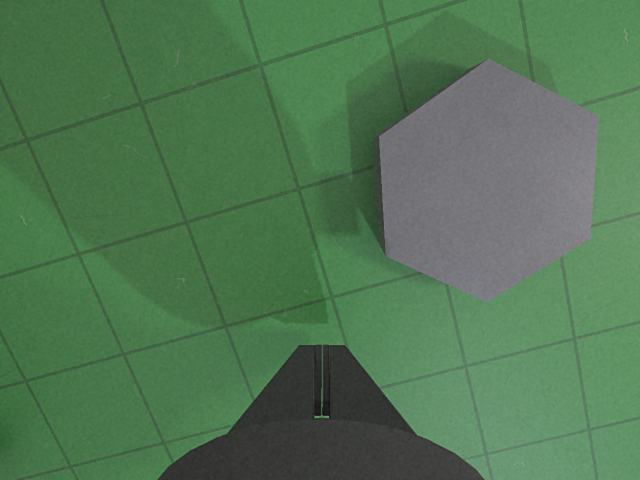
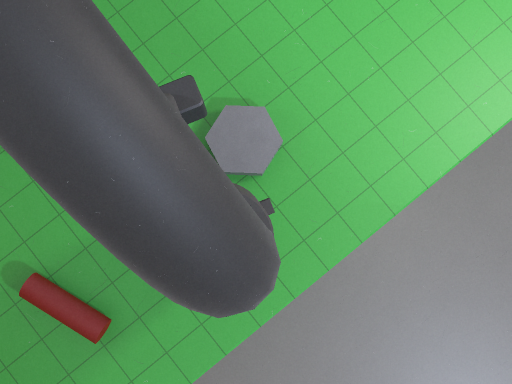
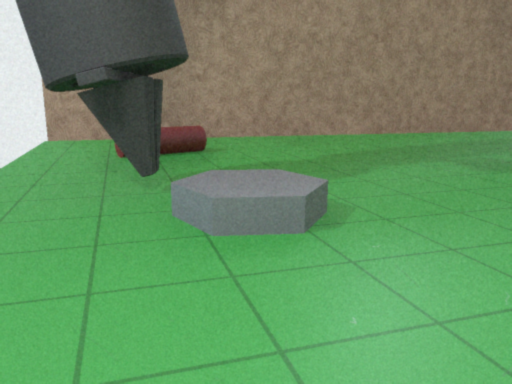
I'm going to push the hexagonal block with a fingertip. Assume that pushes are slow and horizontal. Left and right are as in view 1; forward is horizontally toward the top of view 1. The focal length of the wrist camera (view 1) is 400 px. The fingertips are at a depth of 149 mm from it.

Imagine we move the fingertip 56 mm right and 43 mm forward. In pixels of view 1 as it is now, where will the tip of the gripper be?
(484, 238)

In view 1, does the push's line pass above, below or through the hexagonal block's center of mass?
Below it

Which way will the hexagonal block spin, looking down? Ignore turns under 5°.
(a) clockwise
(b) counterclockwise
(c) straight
b
